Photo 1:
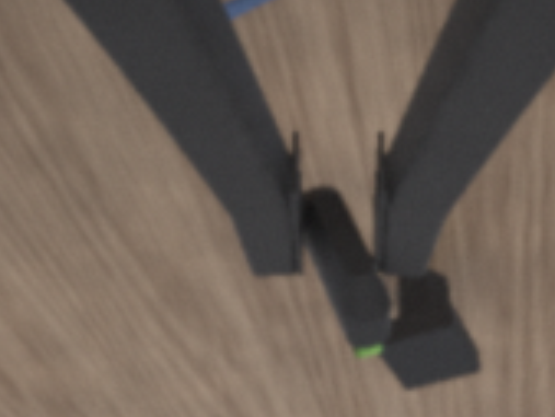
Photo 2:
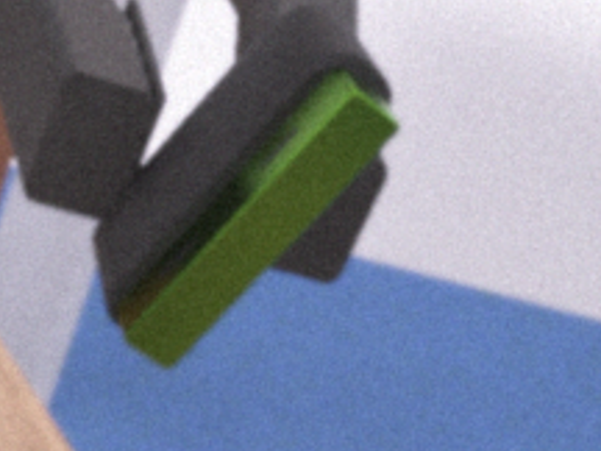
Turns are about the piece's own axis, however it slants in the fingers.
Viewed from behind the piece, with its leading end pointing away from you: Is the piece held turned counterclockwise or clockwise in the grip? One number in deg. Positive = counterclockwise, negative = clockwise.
20.1
